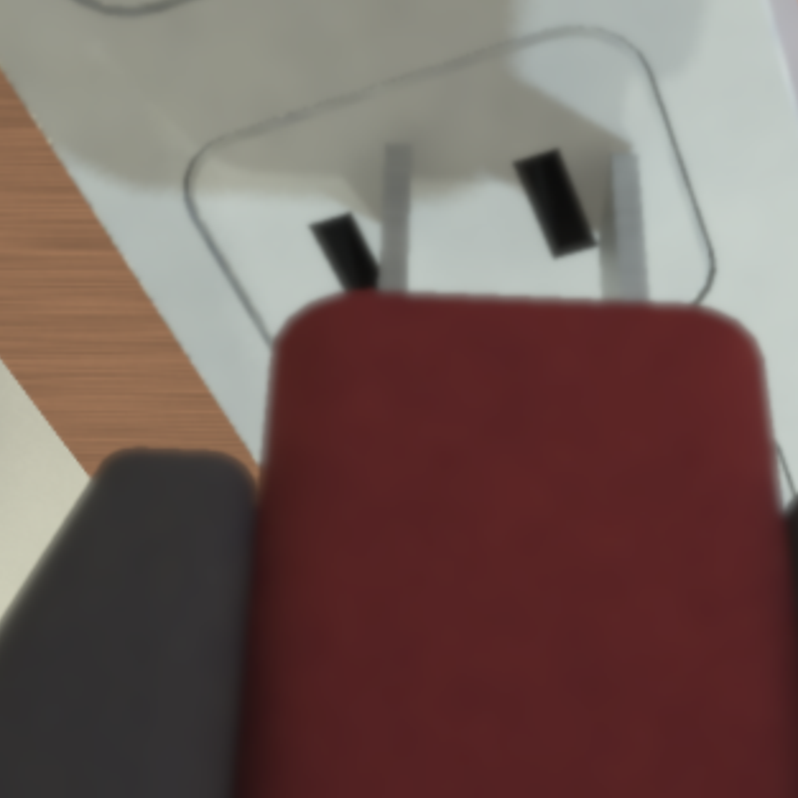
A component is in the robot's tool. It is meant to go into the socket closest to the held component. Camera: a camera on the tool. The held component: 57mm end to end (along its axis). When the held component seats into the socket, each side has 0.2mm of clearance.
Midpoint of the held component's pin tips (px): [507, 189]
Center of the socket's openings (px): [453, 235]
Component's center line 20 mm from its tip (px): [510, 439]
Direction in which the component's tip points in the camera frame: [0.03, -0.80, 0.60]
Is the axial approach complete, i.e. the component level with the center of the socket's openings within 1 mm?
Yes
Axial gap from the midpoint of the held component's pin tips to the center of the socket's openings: 0 mm
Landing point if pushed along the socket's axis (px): [507, 188]
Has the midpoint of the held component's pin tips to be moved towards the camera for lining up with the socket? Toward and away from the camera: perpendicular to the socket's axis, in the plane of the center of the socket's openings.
No
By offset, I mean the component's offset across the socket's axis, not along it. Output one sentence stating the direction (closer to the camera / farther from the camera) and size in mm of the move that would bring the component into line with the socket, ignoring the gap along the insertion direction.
Move it 3 mm farther from the camera.
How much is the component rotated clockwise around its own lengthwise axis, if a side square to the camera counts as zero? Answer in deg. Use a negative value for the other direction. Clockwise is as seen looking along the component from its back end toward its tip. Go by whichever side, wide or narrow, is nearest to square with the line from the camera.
5.1
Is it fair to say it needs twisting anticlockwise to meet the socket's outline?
Yes
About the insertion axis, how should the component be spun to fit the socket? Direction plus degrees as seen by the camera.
CCW 23.7°
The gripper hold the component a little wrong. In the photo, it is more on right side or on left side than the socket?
Right side
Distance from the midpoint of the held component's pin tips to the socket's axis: 5 mm
